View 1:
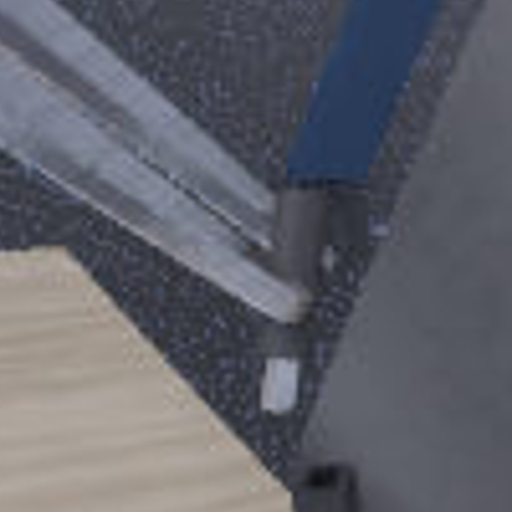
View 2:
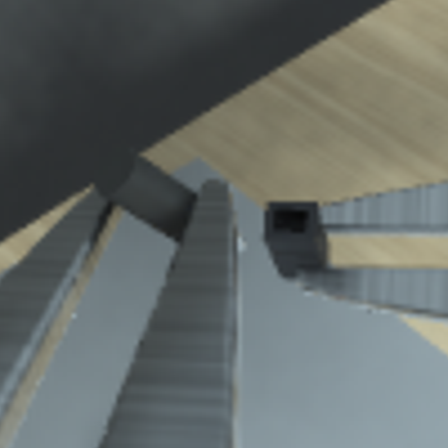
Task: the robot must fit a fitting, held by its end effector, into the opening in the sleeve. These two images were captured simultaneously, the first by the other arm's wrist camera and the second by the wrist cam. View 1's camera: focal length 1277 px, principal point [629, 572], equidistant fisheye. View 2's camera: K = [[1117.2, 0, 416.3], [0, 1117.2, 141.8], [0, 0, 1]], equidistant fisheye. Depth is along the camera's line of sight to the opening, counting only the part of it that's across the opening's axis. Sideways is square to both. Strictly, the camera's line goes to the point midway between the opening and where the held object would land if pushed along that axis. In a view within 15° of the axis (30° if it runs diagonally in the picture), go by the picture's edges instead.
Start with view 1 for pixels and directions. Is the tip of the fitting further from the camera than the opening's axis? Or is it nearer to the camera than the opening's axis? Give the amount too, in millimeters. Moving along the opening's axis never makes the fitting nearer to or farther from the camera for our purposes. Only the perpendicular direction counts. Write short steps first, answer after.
View 1: tip at [277, 411], opening at [323, 477]
View 2: tip at [235, 248], opening at [290, 220]
Let g be the gap along the axis, d the offset away from view 1's camera, and s the offset to the right in view 1
s ≈ -4.5 mm
In view 1 it looks 8.9 mm out along the axis: 0.89 g + 0.45 d + 0.01 s = 8.9
In view 2 it looks -9.3 mm across the axis (right is positive): -0.99 d + 0.12 s = -9.3
Solving: g = 5.6 mm, d = 8.8 mm
Answer: Further, 8.8 mm
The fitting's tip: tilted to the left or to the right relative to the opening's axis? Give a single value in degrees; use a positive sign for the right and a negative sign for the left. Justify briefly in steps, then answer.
Tip at [277, 411]
20 mm back along its center line: [296, 250]
If it were straight, that would be at [258, 255]
The difference has a component of 38.1 px to the right
At about 8.28 px/mm, that's 38.1 / 8.28 = 4.6 mm
Its tail end leans asin(4.6 / 20) = 13° that way, so its tip points to the left
Answer: -13
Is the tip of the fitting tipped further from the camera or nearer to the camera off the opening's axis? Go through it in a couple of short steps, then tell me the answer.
If it were straight, the fitting would be seen about 67° from end-on
It's seen about 92° from end-on
Its tail end leans 92 - 67 = 25° further from the camera, so its tip points nearer to the camera
Answer: Nearer
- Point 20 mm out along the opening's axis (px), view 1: [305, 319]
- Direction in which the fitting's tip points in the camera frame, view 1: [-0.10, 0.99, 0.06]
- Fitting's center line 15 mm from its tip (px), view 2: [171, 208]
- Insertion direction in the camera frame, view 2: [0.01, 0.39, 0.92]
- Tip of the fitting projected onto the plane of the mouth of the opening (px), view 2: [240, 259]
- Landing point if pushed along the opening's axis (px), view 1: [283, 451]
